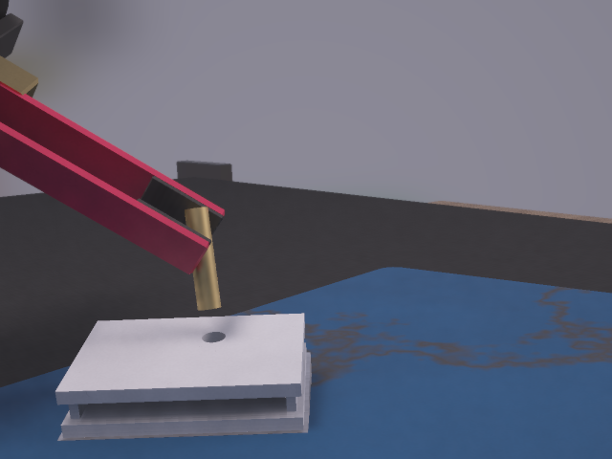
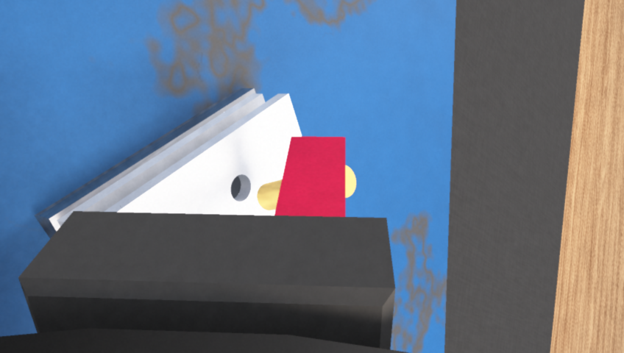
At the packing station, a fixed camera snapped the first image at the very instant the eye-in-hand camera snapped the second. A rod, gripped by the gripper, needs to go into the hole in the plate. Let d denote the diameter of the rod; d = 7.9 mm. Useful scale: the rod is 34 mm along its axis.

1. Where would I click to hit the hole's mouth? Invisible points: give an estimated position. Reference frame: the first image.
[213, 337]

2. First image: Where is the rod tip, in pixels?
[209, 308]

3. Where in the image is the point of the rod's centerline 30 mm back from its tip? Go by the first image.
[197, 219]

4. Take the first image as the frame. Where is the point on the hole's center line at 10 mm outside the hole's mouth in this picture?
[211, 310]

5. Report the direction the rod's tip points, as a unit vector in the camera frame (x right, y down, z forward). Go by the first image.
[0.13, 0.99, -0.01]

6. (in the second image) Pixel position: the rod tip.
[268, 196]

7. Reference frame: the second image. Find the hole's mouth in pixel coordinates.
[241, 188]

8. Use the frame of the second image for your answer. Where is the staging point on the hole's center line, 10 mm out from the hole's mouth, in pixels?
[265, 192]

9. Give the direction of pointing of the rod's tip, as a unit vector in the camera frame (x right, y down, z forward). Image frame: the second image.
[-0.57, 0.14, 0.81]

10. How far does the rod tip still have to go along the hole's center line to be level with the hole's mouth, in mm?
11.3 mm

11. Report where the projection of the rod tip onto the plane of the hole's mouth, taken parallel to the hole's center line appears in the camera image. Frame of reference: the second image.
[241, 192]

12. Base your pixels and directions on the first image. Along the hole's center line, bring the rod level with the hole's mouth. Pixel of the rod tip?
[212, 338]

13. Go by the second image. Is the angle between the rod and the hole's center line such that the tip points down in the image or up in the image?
Down

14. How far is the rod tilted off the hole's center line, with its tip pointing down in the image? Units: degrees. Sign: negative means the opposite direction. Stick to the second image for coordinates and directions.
+11.3

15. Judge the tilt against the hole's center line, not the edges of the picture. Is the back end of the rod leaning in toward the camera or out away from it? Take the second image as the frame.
toward

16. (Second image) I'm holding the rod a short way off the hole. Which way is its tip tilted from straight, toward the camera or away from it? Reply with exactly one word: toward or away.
away

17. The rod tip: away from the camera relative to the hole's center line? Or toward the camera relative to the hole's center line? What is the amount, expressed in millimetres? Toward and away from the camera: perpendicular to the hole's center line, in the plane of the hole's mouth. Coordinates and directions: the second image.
Away, 0.6 mm

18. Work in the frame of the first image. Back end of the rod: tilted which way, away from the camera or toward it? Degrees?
Away from the camera, 20.2°

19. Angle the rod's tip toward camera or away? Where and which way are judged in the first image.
away
